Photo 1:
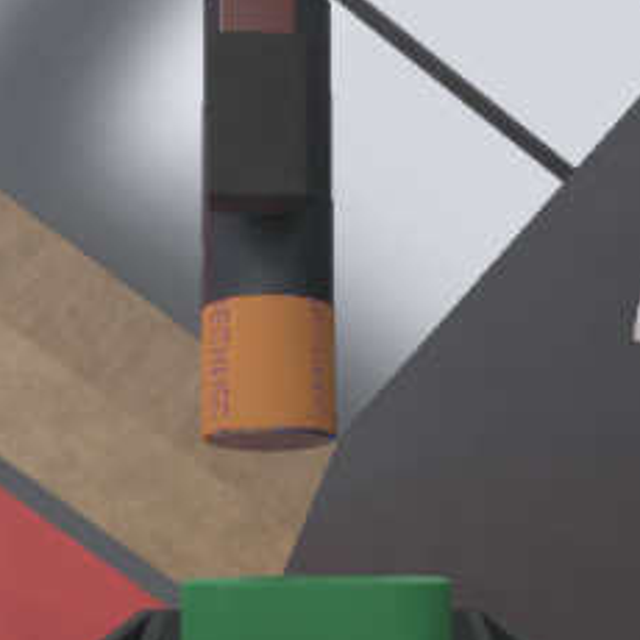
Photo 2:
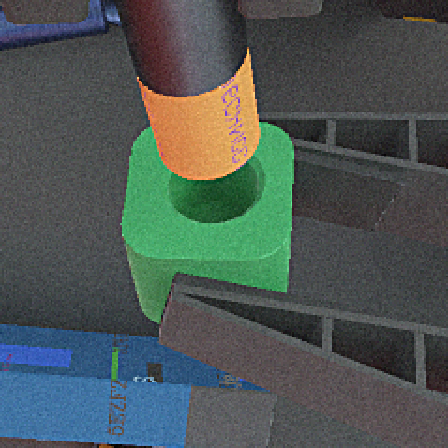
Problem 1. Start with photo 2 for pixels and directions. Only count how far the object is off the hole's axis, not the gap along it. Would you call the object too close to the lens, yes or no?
Yes

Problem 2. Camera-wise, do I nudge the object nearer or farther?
farther

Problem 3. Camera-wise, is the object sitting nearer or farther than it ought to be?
nearer

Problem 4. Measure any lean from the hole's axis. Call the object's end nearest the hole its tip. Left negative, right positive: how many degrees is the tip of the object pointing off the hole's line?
5.8°

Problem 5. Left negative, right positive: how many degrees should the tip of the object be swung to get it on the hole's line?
-5.8°
